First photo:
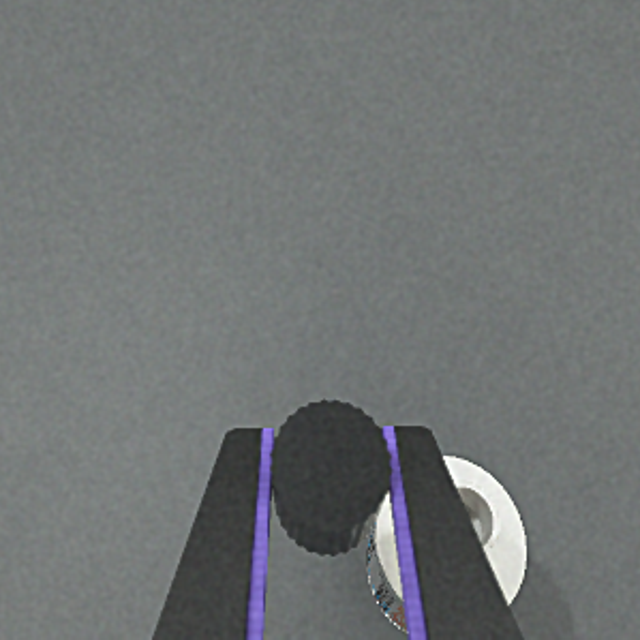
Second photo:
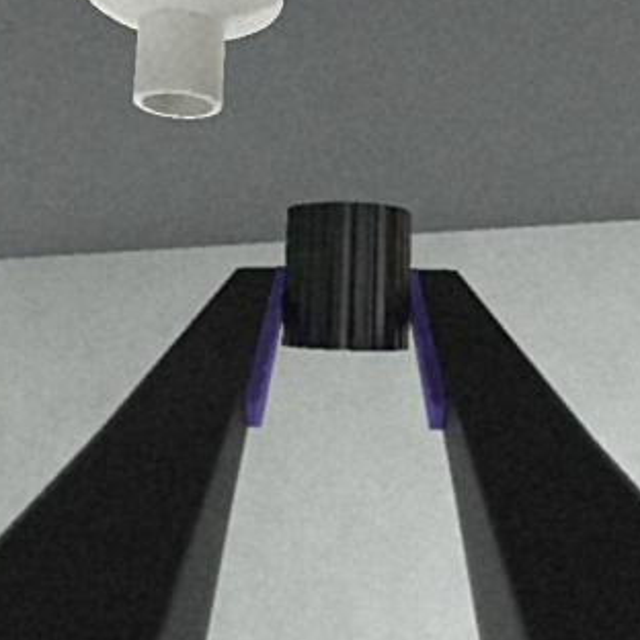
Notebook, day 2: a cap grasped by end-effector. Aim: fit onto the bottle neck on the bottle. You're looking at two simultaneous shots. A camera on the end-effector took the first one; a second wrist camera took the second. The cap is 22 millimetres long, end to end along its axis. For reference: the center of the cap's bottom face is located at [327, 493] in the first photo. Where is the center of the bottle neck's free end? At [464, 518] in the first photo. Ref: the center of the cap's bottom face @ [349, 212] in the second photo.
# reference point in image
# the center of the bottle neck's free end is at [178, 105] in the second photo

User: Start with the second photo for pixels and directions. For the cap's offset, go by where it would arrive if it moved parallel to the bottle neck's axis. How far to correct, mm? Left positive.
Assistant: 29.2 mm
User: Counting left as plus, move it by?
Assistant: 29.2 mm
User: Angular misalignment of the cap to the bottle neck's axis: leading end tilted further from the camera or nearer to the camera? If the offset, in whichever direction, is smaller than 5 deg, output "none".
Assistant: none
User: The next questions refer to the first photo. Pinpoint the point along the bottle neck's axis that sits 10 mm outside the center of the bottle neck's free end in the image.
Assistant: [472, 507]
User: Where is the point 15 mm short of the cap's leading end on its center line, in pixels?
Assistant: [329, 473]
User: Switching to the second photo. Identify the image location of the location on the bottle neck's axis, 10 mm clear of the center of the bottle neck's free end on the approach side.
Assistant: [175, 162]
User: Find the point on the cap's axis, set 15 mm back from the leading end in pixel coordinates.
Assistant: [346, 302]
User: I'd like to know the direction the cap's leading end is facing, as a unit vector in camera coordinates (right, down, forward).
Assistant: [0.03, -0.99, 0.15]
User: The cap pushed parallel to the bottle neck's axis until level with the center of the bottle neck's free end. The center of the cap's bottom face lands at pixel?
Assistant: [350, 109]
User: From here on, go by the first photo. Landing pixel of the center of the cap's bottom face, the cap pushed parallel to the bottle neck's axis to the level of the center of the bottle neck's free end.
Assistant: [326, 513]
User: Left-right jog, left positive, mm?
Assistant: -29.3 mm
